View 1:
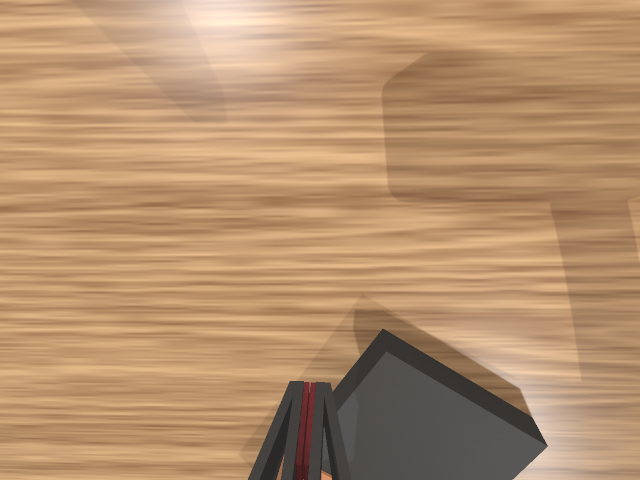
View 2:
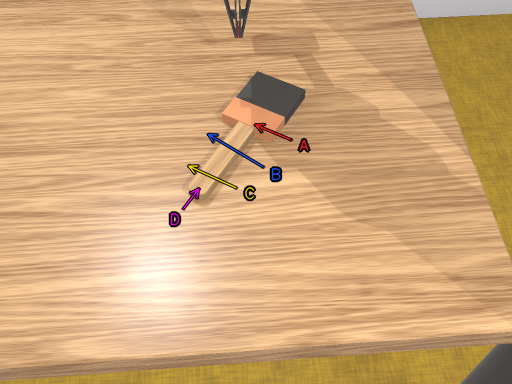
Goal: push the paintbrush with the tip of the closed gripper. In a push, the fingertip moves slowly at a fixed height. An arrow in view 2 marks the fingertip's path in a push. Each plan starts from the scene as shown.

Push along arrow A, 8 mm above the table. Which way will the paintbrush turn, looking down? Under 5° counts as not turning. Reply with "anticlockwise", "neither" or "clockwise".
neither

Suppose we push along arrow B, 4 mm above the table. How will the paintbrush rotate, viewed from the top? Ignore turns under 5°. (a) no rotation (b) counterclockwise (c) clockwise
c

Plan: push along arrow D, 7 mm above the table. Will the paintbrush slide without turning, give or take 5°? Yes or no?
Yes
